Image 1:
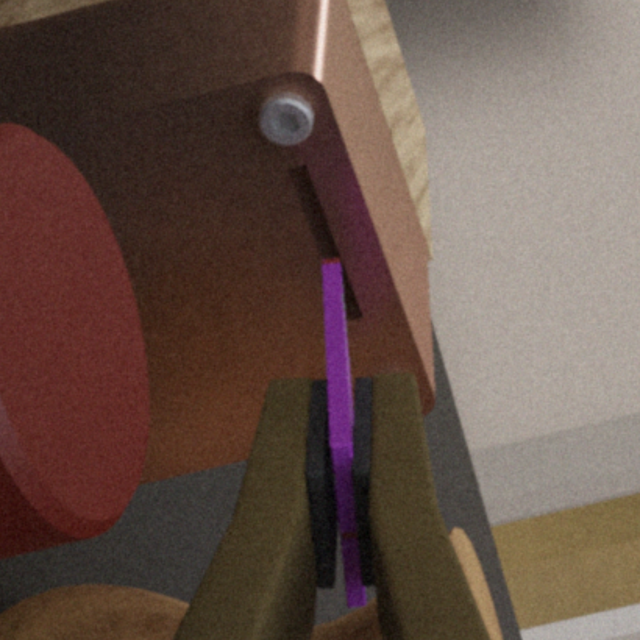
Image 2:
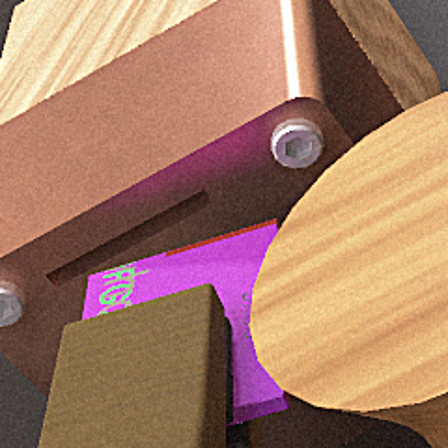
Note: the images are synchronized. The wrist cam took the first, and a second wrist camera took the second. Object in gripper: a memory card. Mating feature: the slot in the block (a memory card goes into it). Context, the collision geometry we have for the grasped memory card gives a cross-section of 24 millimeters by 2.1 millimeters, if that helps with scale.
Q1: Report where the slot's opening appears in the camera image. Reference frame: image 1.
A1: x=326, y=246
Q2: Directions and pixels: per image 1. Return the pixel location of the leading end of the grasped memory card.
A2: x=338, y=336
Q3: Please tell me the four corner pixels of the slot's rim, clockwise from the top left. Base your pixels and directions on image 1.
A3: x=286, y=169, x=305, y=164, x=363, y=317, x=345, y=321
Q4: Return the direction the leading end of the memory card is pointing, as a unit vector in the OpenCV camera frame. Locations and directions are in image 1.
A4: [-0.13, -0.53, 0.84]
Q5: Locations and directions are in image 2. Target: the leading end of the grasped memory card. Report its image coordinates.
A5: x=185, y=253
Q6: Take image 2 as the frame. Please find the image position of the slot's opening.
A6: x=128, y=239
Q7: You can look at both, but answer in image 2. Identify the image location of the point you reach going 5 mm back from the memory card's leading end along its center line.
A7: x=183, y=277
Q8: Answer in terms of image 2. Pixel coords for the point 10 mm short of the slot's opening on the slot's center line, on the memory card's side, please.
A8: x=124, y=289
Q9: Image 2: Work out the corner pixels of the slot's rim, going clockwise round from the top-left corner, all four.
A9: x=44, y=275, x=203, y=189, x=214, y=202, x=56, y=287
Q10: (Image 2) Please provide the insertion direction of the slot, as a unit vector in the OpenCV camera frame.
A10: [-0.06, -0.51, 0.86]
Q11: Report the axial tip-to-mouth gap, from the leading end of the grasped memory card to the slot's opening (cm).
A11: 0.78 cm
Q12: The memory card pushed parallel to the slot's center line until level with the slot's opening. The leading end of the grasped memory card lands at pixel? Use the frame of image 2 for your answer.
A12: x=186, y=214
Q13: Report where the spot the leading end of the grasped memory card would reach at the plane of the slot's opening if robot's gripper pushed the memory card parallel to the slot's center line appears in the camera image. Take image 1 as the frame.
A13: x=339, y=298
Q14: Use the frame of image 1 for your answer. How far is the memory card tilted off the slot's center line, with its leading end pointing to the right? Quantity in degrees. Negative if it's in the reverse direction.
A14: -3.4
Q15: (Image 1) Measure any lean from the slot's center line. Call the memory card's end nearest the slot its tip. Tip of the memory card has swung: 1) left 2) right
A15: 1
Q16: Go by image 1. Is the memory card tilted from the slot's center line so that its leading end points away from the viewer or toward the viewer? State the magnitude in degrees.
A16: toward, 0.1°
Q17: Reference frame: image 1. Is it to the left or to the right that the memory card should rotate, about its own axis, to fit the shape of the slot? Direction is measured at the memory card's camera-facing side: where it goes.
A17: left
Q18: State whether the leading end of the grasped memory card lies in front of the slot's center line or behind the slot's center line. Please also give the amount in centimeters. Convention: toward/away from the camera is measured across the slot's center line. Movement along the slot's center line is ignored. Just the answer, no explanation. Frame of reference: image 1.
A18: behind, 0.80 cm
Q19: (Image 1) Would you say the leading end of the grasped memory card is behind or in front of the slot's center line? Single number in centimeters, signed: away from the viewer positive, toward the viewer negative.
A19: 0.80
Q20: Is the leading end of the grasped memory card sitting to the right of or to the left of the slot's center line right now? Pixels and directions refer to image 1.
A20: right
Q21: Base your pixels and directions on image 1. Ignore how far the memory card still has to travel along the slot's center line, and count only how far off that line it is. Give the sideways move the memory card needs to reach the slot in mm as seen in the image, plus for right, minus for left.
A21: -2.0 mm
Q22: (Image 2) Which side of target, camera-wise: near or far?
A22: Near.
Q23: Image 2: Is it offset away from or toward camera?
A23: Toward
